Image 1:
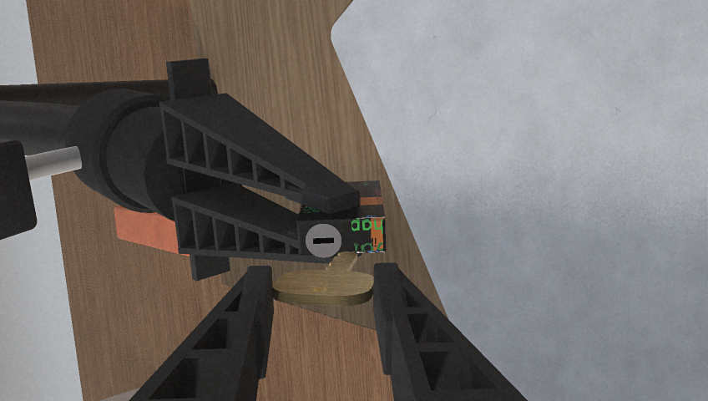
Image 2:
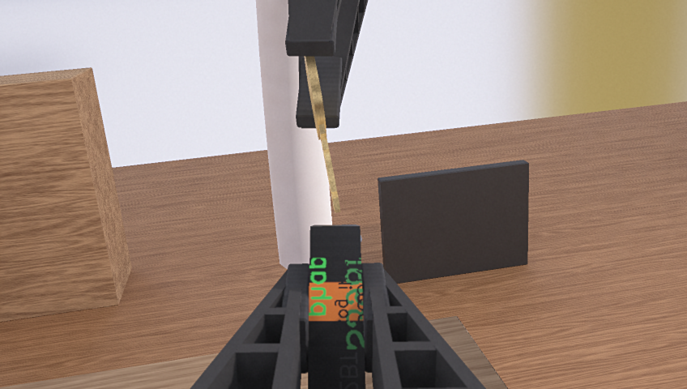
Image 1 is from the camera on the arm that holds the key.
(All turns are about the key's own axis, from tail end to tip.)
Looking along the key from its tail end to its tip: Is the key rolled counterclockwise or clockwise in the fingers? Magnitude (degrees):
1 degree clockwise
